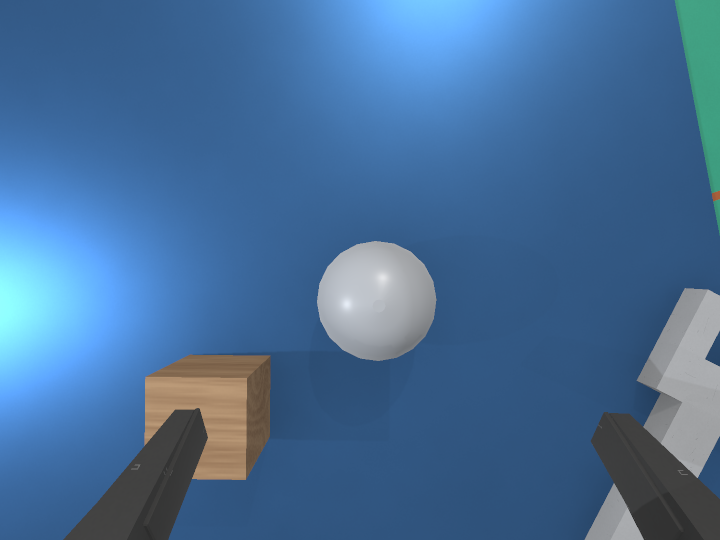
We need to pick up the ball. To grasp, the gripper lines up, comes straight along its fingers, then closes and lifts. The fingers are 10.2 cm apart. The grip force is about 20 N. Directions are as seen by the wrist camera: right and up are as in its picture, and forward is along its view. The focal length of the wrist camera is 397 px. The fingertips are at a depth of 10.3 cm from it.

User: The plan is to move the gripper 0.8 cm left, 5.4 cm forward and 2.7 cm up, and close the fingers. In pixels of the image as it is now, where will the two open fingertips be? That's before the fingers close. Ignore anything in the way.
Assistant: (237, 301) and (494, 303)

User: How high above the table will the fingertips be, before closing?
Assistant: 2.1 cm

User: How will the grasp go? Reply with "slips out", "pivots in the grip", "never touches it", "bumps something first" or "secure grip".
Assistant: secure grip

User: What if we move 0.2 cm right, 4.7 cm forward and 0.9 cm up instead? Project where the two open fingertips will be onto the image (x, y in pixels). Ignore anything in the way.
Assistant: (259, 350) and (528, 352)
